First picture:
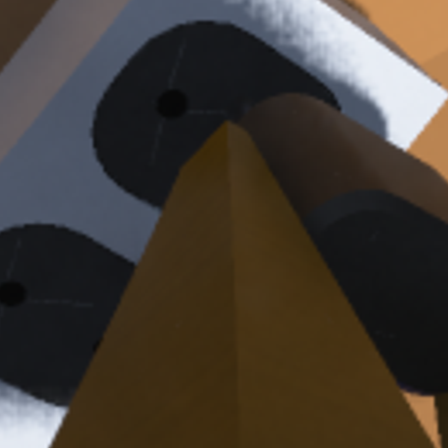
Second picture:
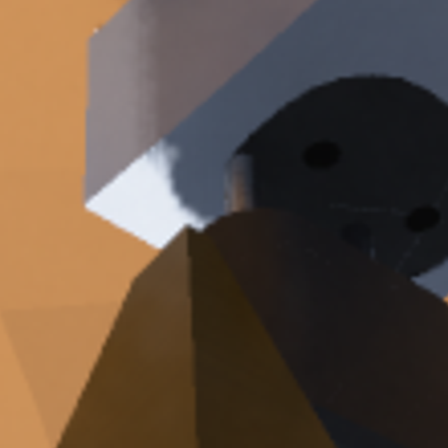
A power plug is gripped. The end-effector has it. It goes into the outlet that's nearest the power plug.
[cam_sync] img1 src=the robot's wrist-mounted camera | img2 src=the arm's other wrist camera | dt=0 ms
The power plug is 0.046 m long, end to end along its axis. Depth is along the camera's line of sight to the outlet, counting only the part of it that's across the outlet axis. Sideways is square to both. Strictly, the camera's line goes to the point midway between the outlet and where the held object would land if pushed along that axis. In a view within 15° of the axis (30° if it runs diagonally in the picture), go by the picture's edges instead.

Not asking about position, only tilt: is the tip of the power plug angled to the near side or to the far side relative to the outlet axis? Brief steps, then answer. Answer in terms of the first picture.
If it were straight, the power plug would be seen about 30° from end-on
It's seen about 32° from end-on
Its back end leans 32 - 30 = 2° to the far side, so its tip points to the near side
=> Near side
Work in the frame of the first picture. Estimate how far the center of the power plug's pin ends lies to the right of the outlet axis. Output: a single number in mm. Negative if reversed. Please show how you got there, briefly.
Tip at (288, 135), outlet at (221, 136)
Gap along the axis ≈ 1.7 mm
Pushed straight in, it lands at (285, 130)
Its miss has a component of 58.0 px right
Scale that way ≈ 6.75 px/mm
Offset = 58.0 / 6.75 = 8.6 mm
=> 8.6
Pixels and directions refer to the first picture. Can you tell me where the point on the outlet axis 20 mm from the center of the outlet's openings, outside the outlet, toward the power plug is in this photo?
(253, 198)
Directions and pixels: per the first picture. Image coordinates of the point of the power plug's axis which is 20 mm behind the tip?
(333, 200)
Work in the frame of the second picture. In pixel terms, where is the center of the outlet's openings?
(373, 188)
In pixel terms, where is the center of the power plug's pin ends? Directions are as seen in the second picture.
(299, 199)
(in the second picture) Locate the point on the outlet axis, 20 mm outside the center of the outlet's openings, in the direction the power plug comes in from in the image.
(399, 308)
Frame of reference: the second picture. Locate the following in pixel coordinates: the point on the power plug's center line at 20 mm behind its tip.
(311, 318)
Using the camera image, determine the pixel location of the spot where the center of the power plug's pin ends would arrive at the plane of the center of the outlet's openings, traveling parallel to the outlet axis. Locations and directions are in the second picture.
(297, 189)
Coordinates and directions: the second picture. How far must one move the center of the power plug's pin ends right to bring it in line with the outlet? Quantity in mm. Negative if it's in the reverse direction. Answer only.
9.4
